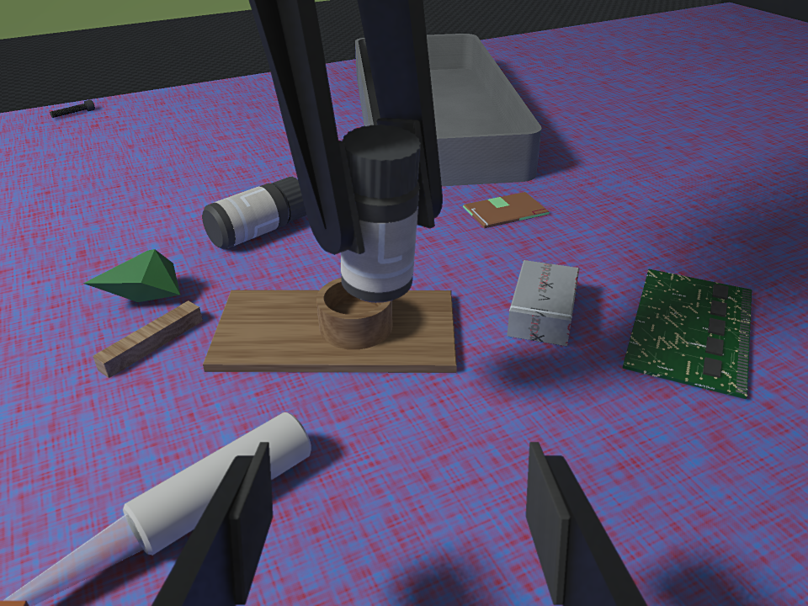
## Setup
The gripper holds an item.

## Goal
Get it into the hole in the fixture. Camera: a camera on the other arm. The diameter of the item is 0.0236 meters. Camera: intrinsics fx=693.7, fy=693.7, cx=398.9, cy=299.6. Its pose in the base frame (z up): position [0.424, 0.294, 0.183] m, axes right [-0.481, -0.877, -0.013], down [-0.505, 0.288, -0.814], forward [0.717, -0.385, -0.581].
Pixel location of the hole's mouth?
(354, 296)
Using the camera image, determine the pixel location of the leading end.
(376, 284)
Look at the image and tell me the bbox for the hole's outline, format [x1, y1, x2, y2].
[323, 279, 384, 314]
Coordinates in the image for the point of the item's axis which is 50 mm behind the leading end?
(381, 146)
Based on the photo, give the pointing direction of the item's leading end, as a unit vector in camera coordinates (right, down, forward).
[-0.05, 0.77, 0.63]
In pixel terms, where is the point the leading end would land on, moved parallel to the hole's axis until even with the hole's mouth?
(379, 360)
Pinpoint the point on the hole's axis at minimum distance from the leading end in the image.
(349, 224)
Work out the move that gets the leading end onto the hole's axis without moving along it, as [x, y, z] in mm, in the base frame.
[40.9, -9.5, 0.0]
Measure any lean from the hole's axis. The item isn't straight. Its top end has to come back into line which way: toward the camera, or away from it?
away
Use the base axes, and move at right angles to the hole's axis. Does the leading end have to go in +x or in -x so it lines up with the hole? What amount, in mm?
+x, 40.9 mm
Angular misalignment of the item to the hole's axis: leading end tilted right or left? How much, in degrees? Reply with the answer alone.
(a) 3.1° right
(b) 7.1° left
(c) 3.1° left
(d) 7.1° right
c
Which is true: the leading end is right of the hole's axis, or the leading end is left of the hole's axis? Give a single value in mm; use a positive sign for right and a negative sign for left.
8.5
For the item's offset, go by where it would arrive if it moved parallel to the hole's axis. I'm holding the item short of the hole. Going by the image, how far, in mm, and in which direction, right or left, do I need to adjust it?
8.5 mm, left
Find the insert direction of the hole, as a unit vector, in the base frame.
[0.00, 0.00, -1.00]
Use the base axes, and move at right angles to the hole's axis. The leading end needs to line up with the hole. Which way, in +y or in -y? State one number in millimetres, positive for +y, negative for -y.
-9.5
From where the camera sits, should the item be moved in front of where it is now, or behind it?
behind
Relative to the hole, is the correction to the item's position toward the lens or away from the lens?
Away from the lens
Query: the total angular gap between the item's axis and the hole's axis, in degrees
5.0°
